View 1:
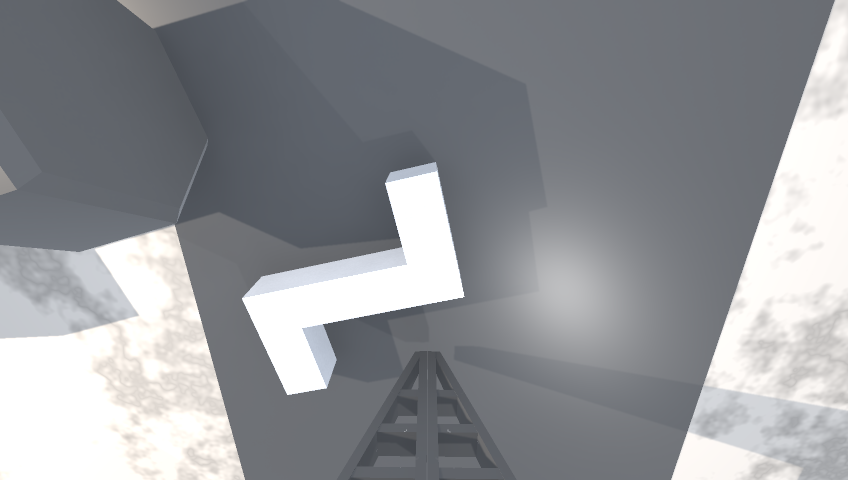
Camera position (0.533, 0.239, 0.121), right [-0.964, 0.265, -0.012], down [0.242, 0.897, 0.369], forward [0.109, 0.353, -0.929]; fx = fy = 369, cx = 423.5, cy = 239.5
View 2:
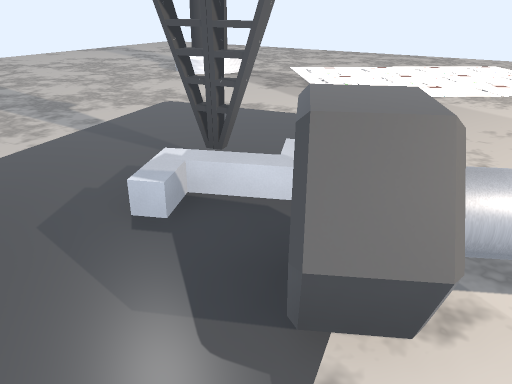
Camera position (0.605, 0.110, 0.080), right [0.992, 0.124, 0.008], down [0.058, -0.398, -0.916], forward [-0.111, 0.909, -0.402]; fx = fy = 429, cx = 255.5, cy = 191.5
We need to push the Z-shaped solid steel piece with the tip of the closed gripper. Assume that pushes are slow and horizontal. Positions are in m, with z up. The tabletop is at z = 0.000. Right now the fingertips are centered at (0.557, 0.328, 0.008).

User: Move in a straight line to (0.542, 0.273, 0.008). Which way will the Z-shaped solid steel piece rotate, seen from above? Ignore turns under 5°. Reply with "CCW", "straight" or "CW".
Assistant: CCW
